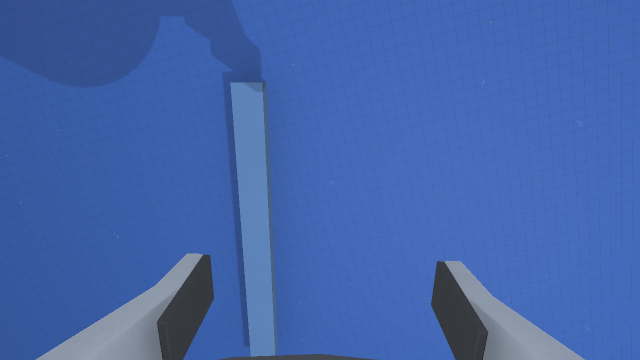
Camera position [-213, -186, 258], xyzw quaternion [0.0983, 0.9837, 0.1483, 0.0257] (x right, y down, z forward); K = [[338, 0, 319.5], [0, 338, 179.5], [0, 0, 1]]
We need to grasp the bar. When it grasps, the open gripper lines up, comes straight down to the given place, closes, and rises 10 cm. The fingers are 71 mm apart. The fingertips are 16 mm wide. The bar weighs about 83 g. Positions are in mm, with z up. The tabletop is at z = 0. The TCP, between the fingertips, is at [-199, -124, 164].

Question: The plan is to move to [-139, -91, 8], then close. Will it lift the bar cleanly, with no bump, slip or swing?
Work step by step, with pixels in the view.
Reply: Open fingertips: [216, 214] and [304, 216]
Their height above the table: 8 mm
Way in: clear.
The fingers overlap it by 9 mm from their tips.
Width at the pads: 21 mm
Once gripped, the pads press on it head-on.
Weight: about 83 g
Center of mass: [258, 236], 19 mm horizontally from the middle of where it's gripped
The pads can hold that.
Answer: Yes
